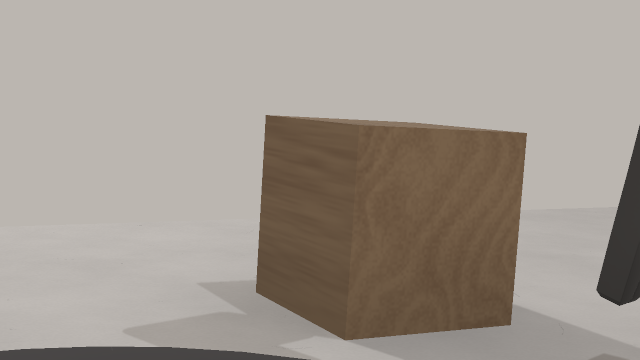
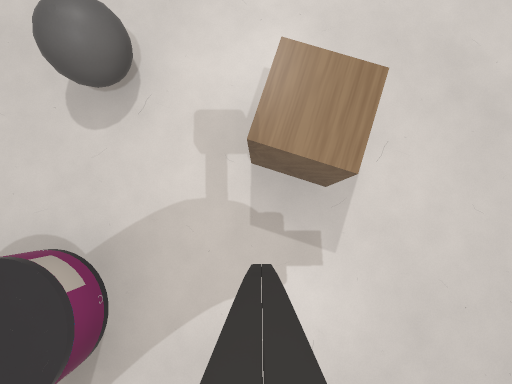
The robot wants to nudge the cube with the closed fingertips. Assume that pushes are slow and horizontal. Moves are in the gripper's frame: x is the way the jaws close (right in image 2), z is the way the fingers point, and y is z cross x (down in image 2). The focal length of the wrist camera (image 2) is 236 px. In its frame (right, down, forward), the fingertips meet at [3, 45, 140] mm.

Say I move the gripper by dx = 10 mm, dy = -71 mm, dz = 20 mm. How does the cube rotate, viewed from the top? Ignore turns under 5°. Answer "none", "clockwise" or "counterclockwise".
clockwise
